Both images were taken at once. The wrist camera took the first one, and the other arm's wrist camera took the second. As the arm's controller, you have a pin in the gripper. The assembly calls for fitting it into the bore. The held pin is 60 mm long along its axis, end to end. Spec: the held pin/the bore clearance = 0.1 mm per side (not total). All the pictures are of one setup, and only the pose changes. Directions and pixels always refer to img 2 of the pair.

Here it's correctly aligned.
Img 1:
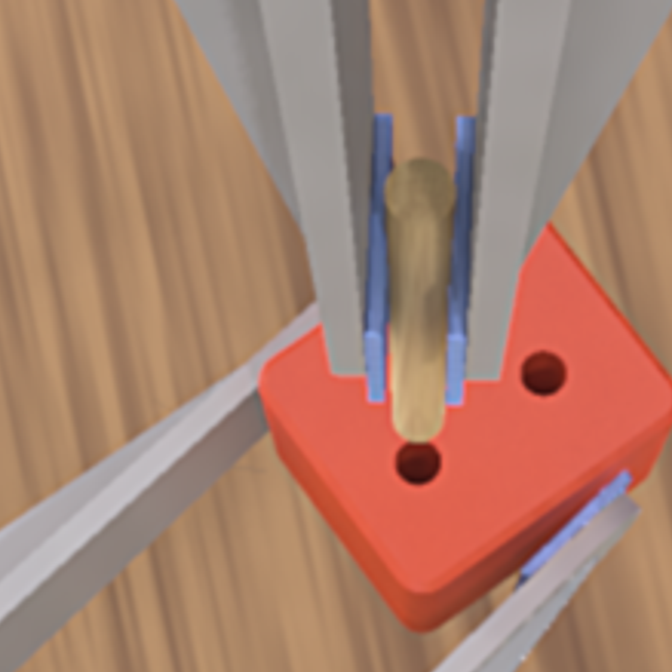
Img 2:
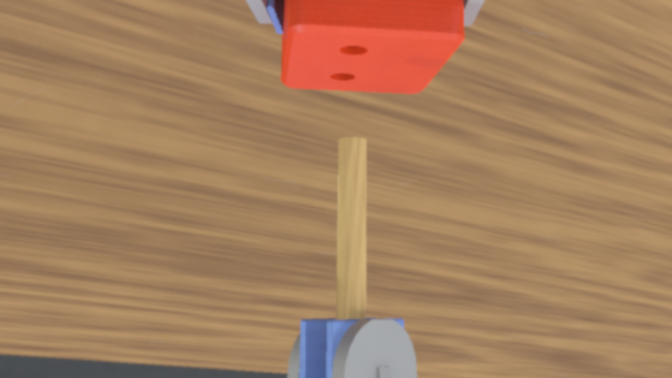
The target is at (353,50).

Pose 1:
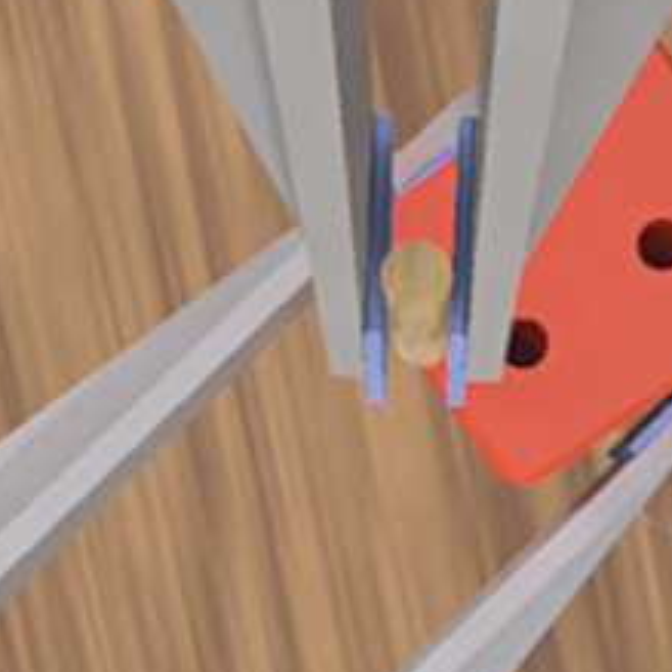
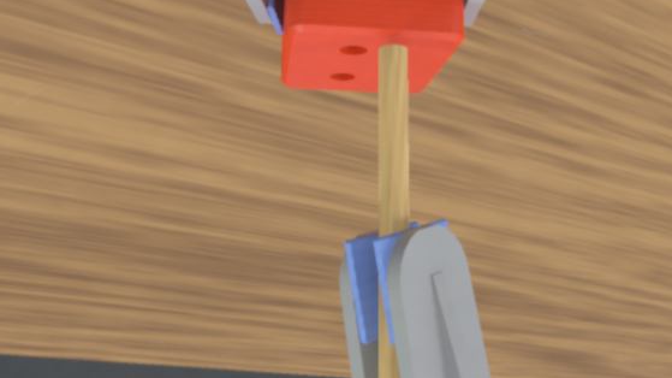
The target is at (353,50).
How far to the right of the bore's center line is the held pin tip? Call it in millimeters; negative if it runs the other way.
7.6
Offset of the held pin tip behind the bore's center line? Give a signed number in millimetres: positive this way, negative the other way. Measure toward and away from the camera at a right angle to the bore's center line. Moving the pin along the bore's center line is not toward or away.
-7.7
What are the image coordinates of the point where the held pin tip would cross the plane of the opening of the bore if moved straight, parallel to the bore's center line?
(392,37)

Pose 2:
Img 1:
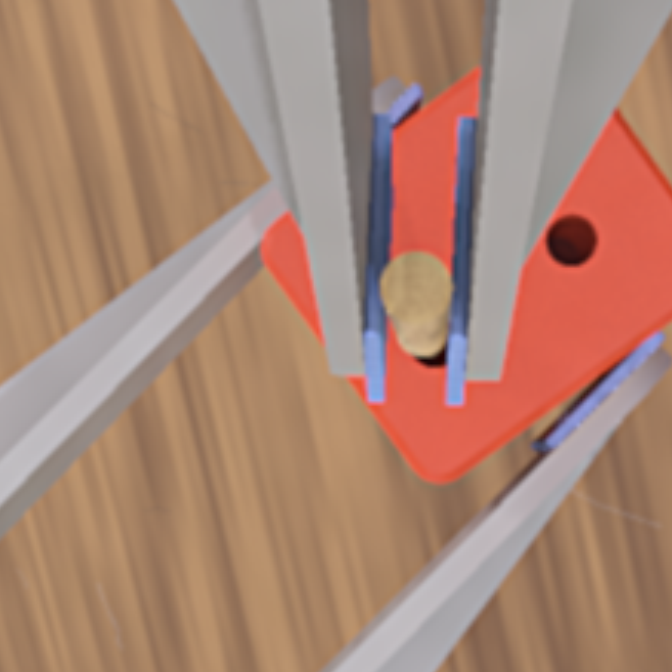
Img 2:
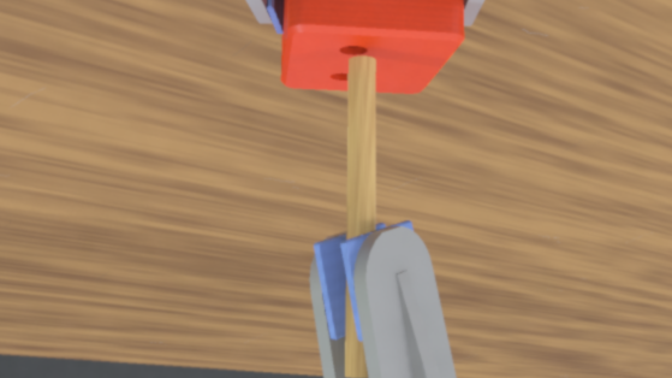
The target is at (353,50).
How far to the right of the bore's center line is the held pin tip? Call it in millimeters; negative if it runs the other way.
1.7
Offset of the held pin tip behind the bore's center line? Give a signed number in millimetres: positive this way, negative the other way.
-0.2
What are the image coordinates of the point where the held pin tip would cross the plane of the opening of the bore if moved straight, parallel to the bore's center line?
(362,50)

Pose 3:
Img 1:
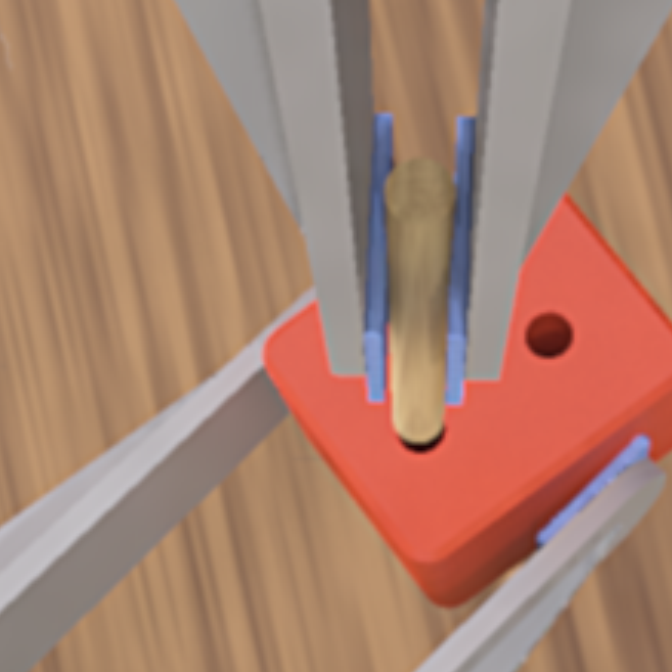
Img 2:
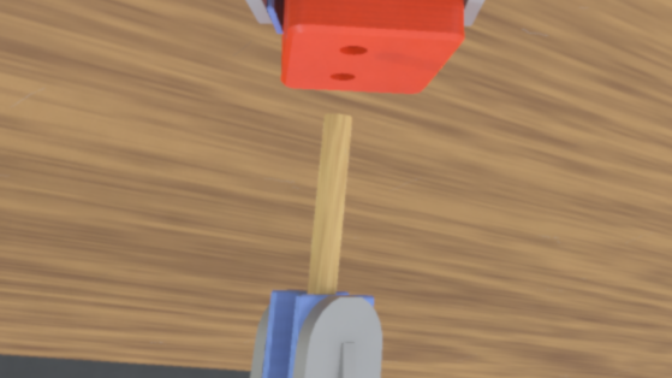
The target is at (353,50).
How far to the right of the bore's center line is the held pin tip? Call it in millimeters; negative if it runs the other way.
-2.8
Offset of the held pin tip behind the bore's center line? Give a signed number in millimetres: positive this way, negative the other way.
-1.0
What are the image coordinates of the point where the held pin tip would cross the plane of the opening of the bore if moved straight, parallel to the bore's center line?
(339,48)

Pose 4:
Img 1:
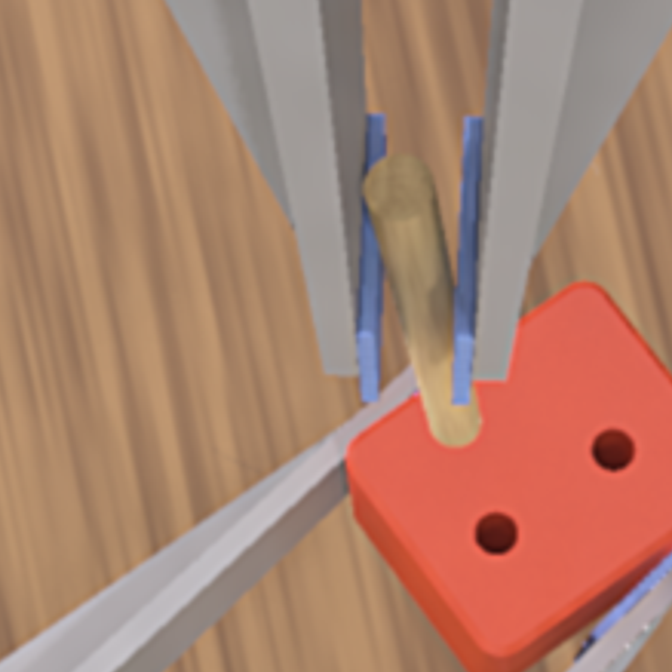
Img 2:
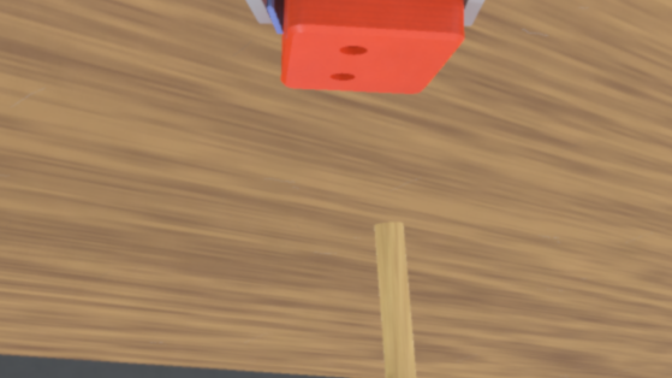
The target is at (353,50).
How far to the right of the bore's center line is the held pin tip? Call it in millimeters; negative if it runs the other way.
7.0
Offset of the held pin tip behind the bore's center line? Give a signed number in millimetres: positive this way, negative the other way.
-1.2
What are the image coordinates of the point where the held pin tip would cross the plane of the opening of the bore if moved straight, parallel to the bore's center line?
(388,48)

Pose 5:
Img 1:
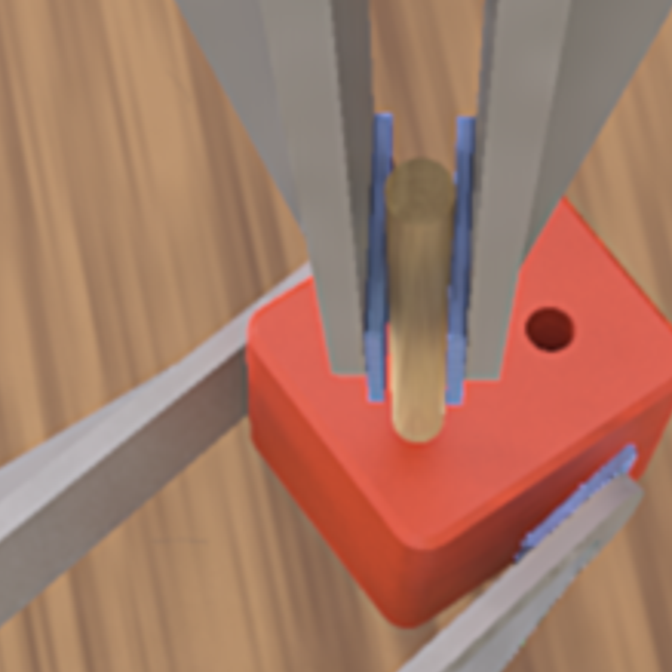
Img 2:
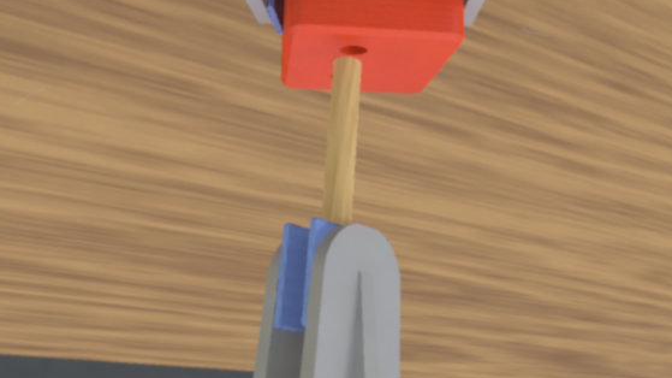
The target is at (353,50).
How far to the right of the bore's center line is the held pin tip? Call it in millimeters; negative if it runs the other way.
-1.1
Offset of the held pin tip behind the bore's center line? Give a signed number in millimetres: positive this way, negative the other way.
-1.4
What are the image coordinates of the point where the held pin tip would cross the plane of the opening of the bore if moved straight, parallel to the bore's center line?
(347,48)
